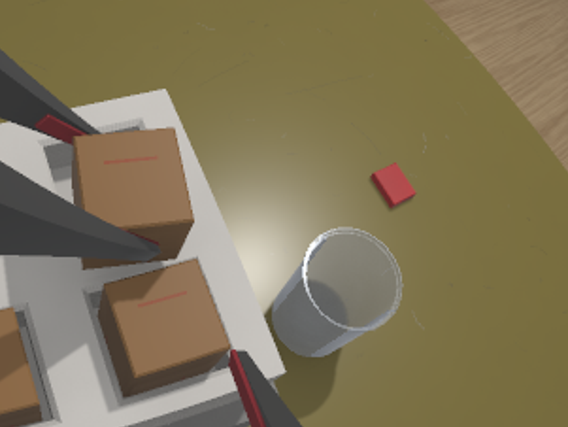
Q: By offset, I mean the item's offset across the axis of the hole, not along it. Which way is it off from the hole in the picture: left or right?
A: Right
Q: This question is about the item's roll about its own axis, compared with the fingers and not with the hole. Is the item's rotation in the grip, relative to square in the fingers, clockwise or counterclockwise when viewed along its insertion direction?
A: Clockwise
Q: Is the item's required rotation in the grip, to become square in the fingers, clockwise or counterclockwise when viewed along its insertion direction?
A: Counterclockwise
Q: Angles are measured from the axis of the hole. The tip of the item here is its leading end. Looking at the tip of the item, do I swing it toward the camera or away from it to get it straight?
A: Toward
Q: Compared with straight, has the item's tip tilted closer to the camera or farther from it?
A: Farther from the camera.
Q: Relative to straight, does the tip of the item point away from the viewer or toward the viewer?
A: away
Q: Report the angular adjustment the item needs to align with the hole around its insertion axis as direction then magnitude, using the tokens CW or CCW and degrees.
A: CCW 9
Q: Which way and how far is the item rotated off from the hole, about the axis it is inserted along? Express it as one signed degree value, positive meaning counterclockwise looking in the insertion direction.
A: -9°
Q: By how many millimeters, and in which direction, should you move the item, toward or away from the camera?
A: 20.7 mm away from the camera
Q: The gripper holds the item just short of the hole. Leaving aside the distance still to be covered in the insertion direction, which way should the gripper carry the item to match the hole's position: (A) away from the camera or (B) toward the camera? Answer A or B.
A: A
